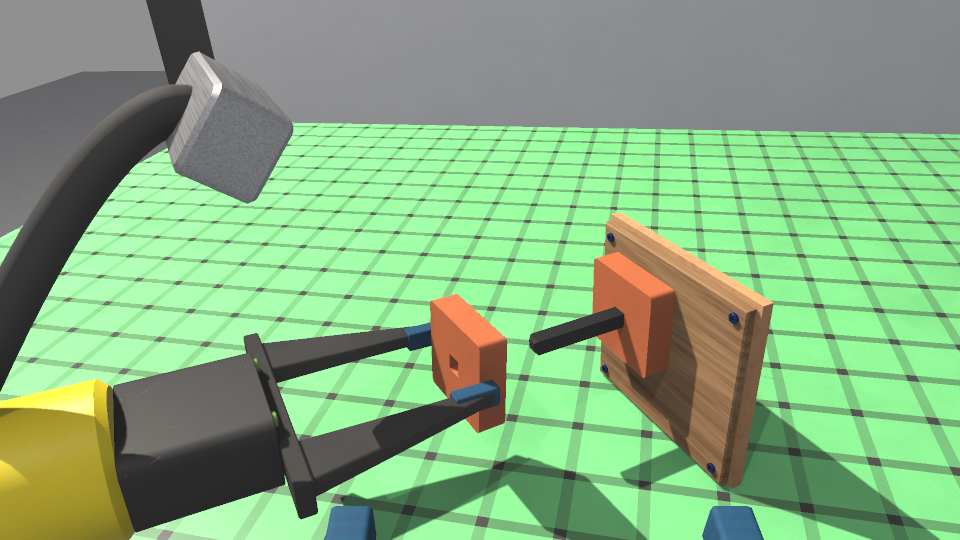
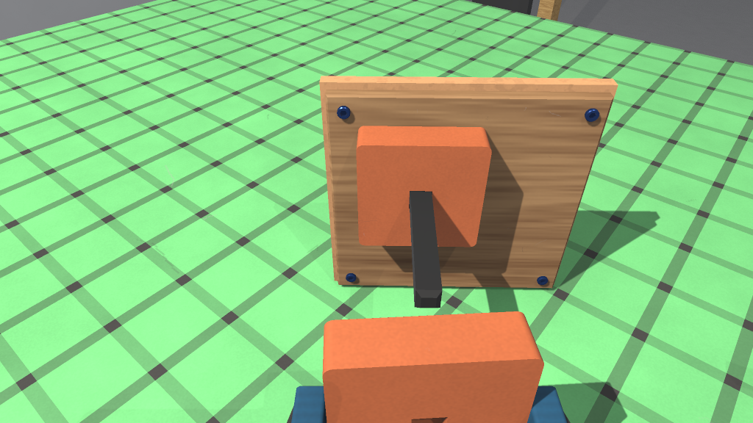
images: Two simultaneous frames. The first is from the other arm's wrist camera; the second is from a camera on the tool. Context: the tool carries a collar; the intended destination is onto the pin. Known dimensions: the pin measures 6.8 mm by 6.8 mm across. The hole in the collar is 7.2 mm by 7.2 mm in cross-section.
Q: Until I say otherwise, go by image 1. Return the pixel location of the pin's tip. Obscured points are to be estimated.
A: (531, 345)
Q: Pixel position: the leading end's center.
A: (480, 357)
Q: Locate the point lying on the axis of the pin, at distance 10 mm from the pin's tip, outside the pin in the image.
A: (510, 352)
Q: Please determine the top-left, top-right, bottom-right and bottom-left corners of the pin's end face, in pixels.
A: (529, 339), (533, 344), (533, 352), (529, 347)
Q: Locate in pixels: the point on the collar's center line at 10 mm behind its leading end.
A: (458, 364)
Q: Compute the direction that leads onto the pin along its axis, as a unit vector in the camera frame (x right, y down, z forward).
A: [0.91, -0.25, 0.34]
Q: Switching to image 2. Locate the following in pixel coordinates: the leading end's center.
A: (420, 378)
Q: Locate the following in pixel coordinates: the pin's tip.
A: (428, 303)
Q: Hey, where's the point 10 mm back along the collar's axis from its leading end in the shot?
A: (427, 419)
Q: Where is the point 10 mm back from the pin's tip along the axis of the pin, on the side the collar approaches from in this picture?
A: (431, 335)
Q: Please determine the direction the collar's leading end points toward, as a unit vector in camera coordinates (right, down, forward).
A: [-0.06, -0.57, 0.82]
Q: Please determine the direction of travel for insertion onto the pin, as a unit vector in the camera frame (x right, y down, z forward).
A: [0.02, -0.63, 0.78]
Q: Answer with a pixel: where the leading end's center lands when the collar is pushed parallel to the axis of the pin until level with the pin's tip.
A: (416, 302)
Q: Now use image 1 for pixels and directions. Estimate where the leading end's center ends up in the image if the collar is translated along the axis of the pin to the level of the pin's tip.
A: (527, 341)
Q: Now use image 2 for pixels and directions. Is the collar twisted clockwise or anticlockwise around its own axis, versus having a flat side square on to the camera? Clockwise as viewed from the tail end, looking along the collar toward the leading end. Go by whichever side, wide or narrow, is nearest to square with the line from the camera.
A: clockwise
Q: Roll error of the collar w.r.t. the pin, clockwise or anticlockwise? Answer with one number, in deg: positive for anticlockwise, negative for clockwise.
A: 0.0
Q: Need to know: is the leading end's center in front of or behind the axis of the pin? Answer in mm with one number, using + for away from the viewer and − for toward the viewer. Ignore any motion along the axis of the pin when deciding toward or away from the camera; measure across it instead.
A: -0.5
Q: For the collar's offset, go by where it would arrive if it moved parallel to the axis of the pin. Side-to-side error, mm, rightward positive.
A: -3.0 mm
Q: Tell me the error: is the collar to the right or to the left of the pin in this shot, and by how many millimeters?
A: To the left, 3.0 millimeters
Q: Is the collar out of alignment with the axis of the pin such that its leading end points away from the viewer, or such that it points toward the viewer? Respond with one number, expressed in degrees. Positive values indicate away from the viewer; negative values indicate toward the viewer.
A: 3.3
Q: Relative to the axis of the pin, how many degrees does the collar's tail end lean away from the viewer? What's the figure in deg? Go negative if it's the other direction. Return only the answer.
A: -3.3
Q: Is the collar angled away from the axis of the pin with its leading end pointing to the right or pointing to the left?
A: left
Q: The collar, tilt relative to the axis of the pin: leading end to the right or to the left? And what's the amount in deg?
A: left, 5.1°
